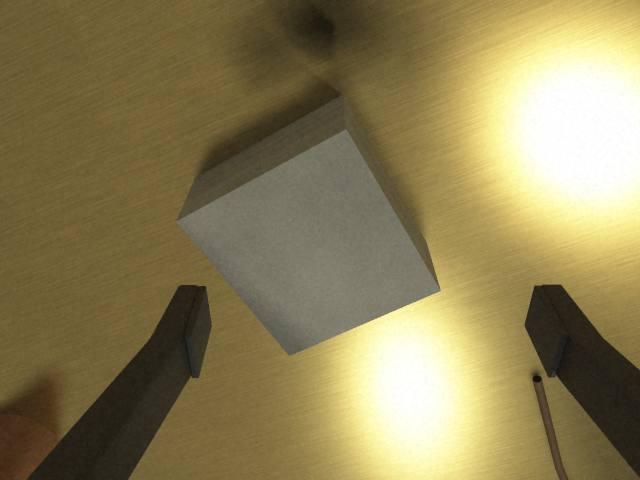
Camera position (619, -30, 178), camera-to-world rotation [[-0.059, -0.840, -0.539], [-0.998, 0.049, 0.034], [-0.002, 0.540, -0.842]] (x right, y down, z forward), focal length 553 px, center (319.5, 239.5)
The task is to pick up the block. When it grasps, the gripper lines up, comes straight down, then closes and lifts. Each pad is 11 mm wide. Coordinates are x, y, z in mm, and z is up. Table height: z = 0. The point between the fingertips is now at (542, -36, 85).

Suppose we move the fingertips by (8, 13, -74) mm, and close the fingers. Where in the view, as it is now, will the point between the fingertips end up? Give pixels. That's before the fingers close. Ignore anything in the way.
(310, 142)

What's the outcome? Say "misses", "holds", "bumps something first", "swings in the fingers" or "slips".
slips
